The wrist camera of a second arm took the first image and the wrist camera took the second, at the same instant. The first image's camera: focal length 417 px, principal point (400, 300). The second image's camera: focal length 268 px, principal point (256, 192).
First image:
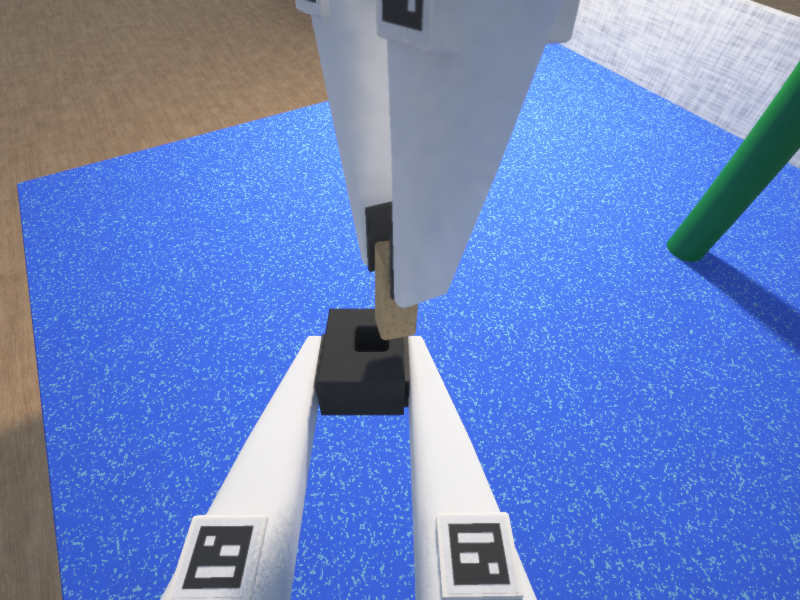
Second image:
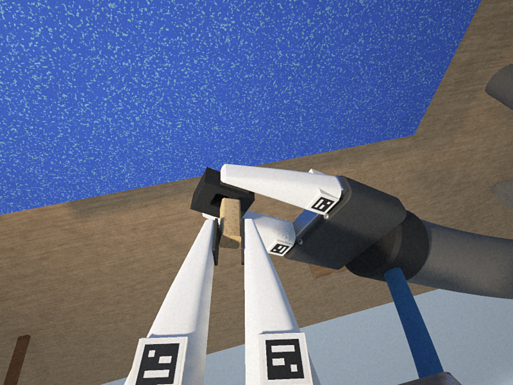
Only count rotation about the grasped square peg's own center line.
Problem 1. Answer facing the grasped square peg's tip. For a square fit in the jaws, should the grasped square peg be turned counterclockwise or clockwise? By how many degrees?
13.0° clockwise
